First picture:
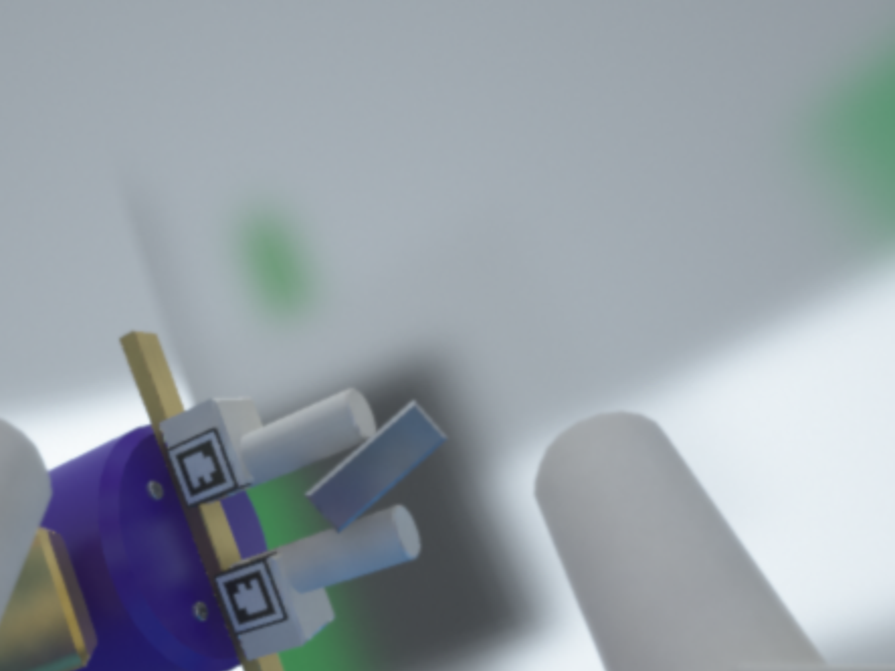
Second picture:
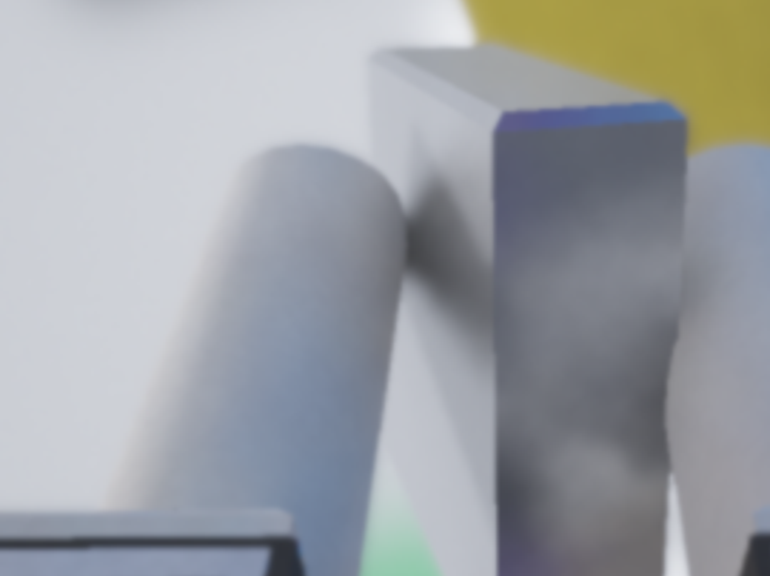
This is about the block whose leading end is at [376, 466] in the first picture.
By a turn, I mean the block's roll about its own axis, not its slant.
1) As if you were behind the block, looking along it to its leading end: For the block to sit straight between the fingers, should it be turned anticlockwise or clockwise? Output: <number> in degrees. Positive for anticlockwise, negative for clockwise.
20
